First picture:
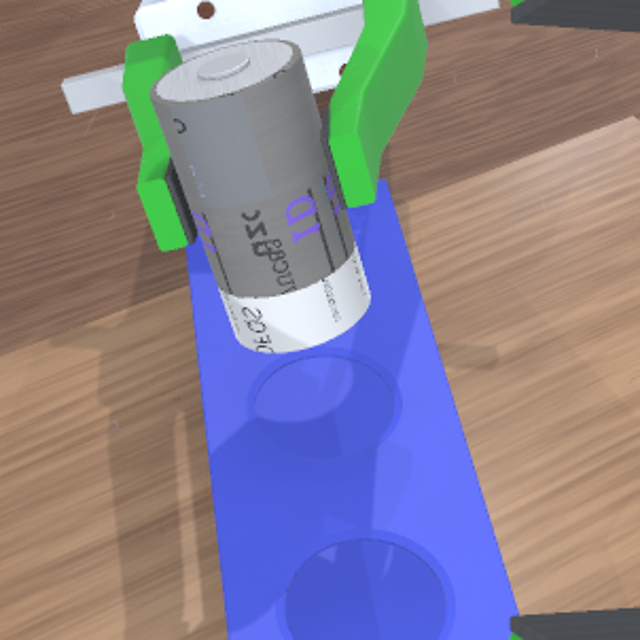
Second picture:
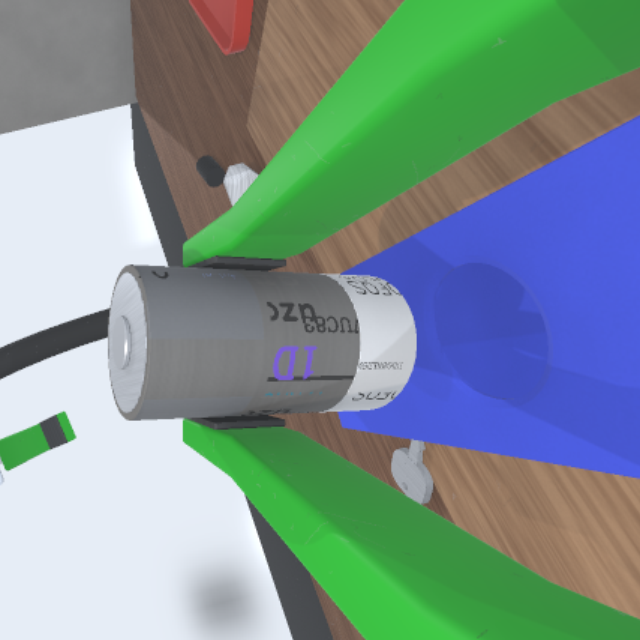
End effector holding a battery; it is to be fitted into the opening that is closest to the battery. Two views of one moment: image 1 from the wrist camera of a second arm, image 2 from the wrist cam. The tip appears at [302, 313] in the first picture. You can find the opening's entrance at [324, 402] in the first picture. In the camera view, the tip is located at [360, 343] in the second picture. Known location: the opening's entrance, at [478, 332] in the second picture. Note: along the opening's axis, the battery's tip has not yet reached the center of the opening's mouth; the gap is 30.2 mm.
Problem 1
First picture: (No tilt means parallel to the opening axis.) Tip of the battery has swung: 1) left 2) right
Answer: 2
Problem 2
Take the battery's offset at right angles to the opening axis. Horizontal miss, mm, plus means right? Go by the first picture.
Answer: -4.8 mm
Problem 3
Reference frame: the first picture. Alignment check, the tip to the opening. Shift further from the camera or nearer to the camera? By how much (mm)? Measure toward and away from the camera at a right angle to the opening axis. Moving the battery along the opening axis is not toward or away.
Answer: nearer, 0.6 mm
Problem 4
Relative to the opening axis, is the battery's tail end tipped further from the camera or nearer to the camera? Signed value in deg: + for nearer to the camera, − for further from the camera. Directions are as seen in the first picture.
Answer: -14
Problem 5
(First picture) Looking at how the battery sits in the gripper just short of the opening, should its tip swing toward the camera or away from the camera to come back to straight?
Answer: Its tip should swing 14° away from the camera.
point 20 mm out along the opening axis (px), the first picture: [323, 345]
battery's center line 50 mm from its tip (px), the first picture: [239, 117]
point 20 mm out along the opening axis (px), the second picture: [402, 351]
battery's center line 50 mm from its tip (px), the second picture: [172, 342]
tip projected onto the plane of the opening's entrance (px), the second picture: [476, 313]
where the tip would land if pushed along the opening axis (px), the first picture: [305, 400]
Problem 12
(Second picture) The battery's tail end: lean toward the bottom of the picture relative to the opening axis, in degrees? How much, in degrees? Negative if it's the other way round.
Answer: -11
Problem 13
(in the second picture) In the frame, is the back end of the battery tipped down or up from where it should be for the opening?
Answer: up
